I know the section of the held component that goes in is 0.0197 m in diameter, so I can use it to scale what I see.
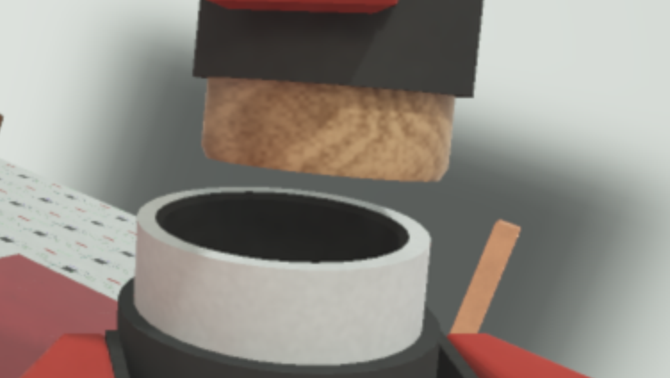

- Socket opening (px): [278, 223]
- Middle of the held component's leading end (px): [319, 167]
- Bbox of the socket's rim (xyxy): [162, 193, 401, 260]
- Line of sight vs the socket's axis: 74°
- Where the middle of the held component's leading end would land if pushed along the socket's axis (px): [314, 233]
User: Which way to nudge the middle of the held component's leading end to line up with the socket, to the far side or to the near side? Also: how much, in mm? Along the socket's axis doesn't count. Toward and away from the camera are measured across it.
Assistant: 2.3 mm to the far side
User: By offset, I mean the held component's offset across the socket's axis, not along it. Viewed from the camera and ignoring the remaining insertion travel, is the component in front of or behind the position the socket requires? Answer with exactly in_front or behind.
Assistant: in_front
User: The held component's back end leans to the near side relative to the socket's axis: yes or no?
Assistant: No
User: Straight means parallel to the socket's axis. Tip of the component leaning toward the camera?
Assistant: Yes
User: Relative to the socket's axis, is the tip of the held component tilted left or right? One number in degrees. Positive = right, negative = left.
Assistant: -2
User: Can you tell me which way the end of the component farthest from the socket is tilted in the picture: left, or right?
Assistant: Right
